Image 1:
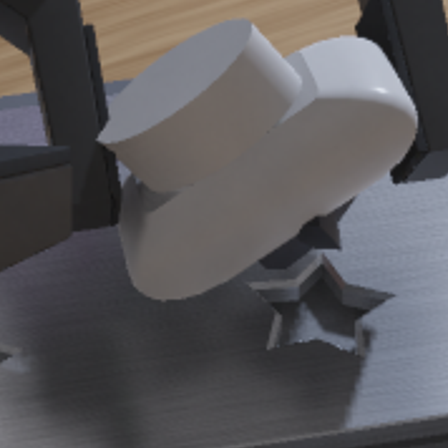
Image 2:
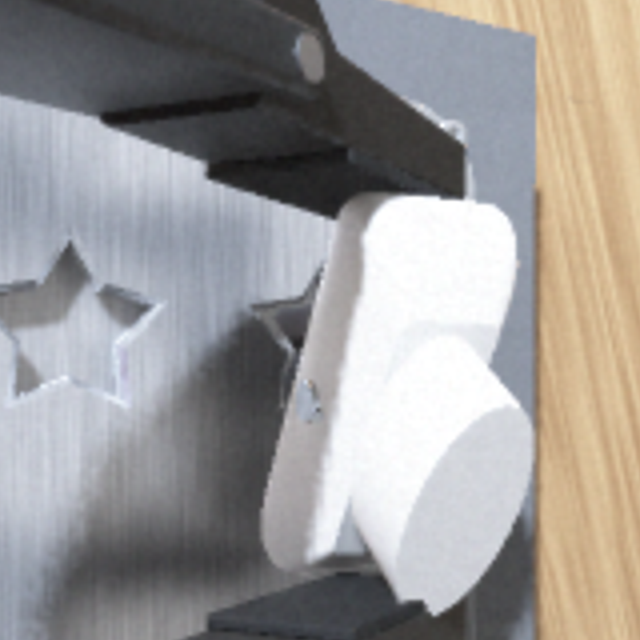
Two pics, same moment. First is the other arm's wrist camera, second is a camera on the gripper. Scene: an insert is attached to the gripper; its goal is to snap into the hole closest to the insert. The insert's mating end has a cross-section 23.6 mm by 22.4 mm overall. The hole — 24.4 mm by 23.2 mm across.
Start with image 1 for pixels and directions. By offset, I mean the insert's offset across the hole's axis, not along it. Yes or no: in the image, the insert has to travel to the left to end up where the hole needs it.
No

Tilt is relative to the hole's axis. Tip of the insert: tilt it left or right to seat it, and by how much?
Left by 32.5°

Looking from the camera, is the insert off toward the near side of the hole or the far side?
Far side

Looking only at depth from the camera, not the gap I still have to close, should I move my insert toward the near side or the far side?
Toward the near side.

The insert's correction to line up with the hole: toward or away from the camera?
Toward

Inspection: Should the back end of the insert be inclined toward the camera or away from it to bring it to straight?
The back end should be inclined 11.0° away from the camera.
